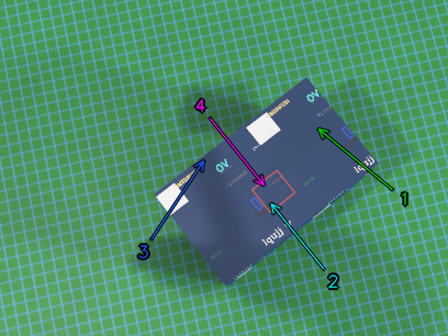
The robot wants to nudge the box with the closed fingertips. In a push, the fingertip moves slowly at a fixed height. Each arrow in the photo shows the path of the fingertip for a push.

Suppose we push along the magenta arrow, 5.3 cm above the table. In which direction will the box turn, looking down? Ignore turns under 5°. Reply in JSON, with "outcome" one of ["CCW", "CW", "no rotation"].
{"outcome": "no rotation"}
